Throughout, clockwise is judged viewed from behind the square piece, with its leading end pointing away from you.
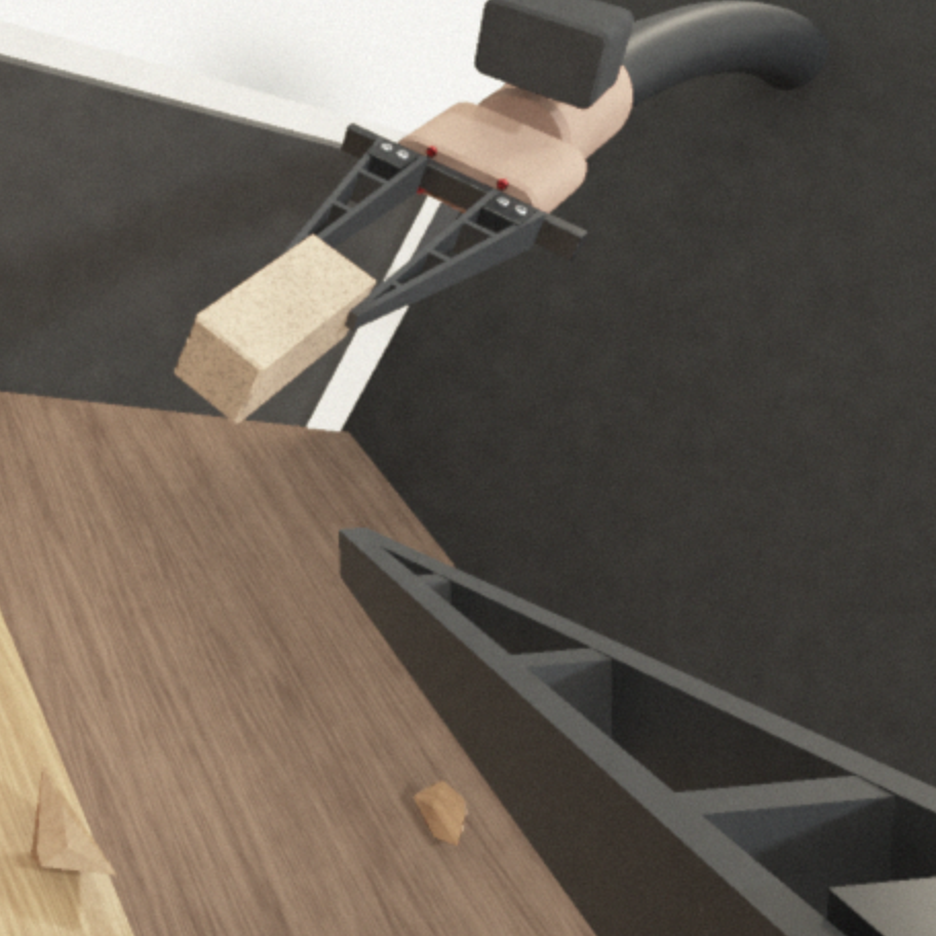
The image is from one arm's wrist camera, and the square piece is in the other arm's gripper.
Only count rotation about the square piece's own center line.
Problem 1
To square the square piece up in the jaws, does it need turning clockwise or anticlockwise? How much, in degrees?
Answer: Clockwise, 10°
